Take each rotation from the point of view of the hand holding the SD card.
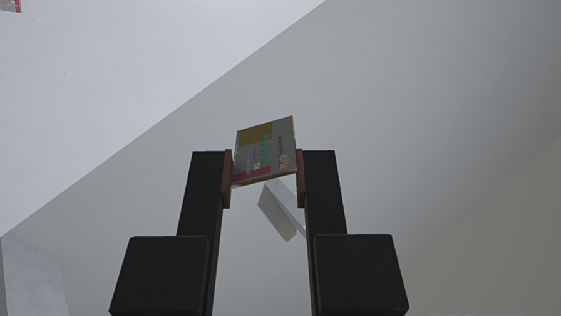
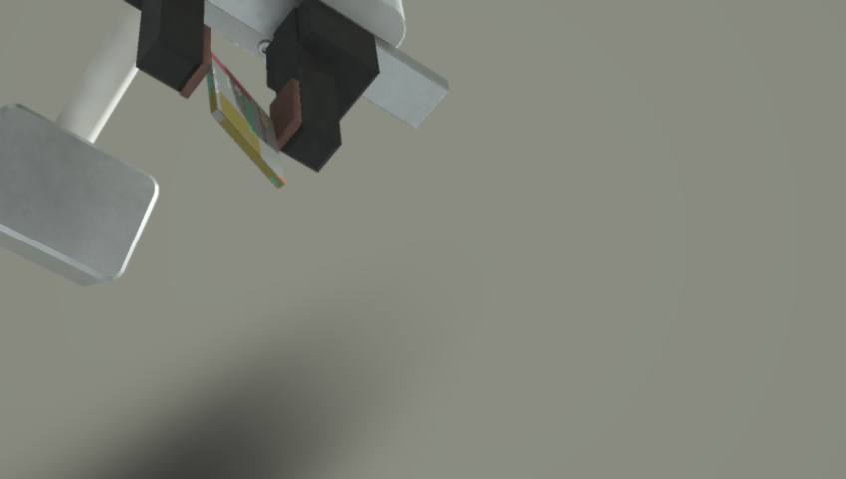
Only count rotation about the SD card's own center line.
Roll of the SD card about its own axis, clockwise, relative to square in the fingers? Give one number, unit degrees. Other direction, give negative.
-18.5
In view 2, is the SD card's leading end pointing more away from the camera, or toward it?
toward
